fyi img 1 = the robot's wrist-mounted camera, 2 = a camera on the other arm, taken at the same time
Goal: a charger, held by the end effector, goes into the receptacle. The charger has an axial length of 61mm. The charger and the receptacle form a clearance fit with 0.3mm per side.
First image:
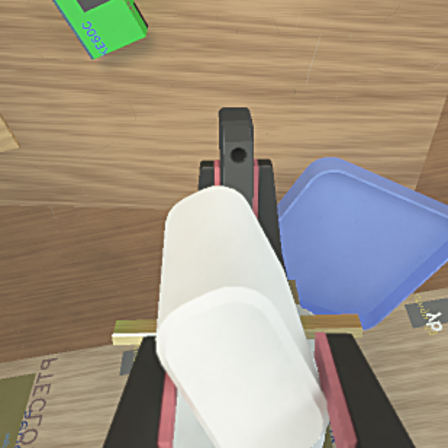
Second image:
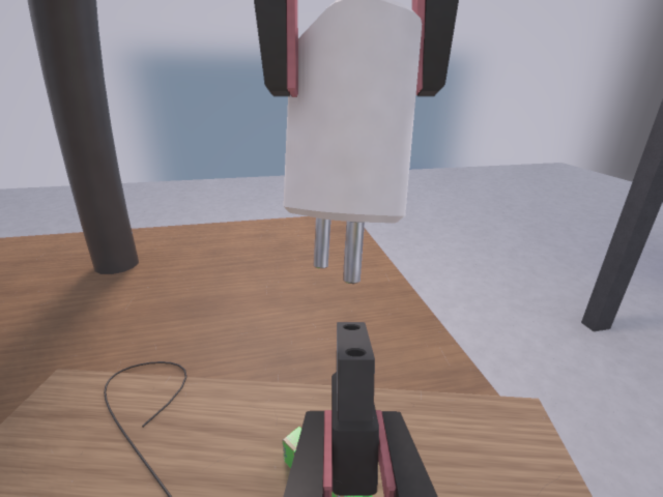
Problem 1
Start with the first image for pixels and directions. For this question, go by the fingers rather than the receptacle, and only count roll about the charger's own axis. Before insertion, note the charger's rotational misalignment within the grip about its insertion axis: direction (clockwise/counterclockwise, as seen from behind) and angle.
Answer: Counterclockwise, 27°
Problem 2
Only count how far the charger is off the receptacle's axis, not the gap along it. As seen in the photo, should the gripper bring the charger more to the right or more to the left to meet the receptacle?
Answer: It should bring it more to the right.
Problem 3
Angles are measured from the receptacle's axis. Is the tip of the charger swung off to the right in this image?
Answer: No.
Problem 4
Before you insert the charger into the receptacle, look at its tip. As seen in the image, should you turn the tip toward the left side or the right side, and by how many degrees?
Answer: The right side, 3 degrees
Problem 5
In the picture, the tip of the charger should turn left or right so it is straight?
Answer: right
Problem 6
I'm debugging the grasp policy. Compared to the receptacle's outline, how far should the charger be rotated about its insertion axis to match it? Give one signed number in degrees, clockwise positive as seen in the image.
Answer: 25°
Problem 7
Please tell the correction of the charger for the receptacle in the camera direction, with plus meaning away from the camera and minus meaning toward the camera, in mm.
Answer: -4.1 mm
